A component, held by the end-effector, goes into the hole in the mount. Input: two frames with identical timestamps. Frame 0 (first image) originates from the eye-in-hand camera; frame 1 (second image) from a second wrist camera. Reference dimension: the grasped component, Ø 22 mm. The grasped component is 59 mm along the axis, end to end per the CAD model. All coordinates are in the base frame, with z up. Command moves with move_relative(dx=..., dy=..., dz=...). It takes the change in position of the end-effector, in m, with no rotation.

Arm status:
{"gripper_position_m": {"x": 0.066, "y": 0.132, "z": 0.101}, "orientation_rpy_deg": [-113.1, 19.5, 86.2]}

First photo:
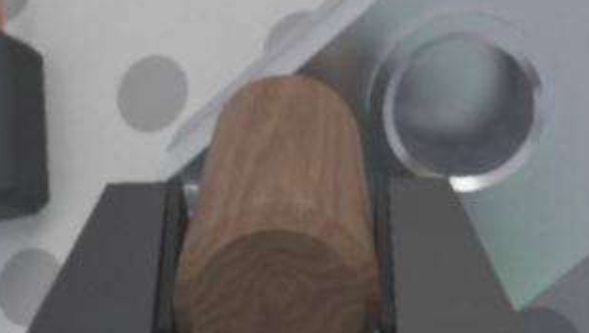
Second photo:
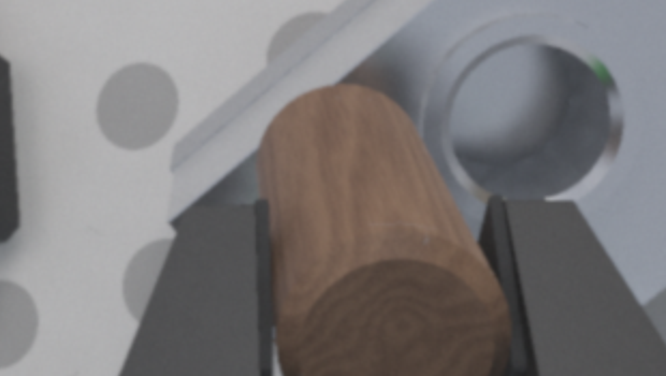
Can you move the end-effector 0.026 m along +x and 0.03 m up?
move_relative(dx=0.026, dy=0.000, dz=0.030)
